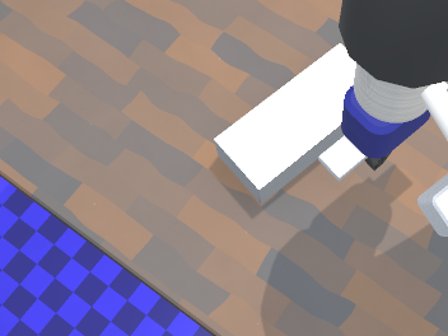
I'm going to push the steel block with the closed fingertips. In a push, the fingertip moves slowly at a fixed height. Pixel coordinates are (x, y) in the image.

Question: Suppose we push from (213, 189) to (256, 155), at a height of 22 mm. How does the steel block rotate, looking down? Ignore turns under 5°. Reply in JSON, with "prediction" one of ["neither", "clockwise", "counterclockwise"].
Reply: {"prediction": "neither"}
